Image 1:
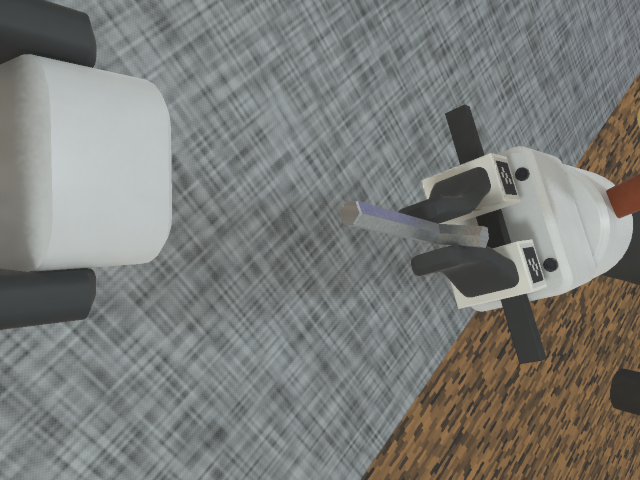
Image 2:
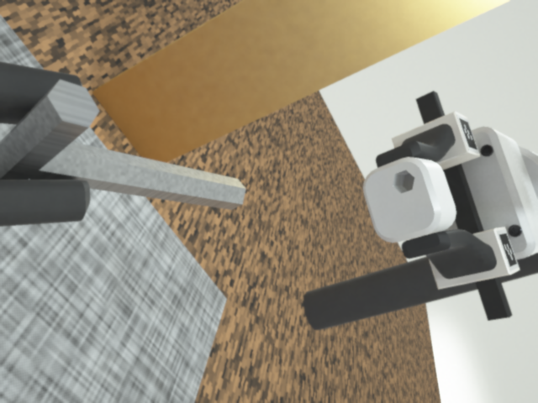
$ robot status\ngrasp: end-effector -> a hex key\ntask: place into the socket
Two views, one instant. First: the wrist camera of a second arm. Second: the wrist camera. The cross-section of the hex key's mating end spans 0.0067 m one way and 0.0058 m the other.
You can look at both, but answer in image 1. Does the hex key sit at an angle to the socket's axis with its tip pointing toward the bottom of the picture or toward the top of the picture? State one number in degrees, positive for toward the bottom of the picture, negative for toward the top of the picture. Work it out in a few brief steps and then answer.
Tip at [349, 212]
30 mm back along its center line: [412, 228]
If it were straight, that would be at [413, 213]
The difference has a component of 14.8 px toward the bottom of the picture
At about 3.58 px/mm, that's 14.8 / 3.58 = 4.1 mm
Its rear end leans asin(4.1 / 30) = 8° that way, so its tip points toward the top of the picture
Answer: -8

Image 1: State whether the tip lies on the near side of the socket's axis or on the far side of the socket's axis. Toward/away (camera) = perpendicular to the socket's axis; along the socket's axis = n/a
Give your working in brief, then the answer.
Image 1: tip at [349, 212], socket at [144, 209]
Image 2: tip at [235, 194], socket at [403, 181]
Let g be the gap along the axis, d the offset away from image 1's camera, and s the offset downward in image 1
s ≈ 0.1 mm
In image 1 it looks 46.5 mm out along the axis: 0.84 g - 0.55 d = 46.5
In image 2 it looks 33.9 mm out along the axis: 0.37 g + 0.85 d + 0.38 s = 33.9
Solving: g = 63.4 mm, d = 12.2 mm
Answer: far side

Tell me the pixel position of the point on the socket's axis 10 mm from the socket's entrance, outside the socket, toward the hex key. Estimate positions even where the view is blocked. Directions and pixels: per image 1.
[203, 210]

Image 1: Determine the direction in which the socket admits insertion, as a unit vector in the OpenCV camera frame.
[-0.64, 0.03, -0.77]

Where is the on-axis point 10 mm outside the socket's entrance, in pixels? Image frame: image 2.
[390, 180]

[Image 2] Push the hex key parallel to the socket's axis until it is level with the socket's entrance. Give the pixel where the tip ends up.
[368, 194]

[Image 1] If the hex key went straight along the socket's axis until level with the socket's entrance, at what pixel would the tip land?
[98, 209]

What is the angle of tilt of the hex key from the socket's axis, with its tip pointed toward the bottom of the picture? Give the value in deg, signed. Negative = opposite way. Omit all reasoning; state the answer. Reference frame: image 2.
+7

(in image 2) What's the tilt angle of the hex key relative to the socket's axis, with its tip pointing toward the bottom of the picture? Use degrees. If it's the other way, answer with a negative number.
+7
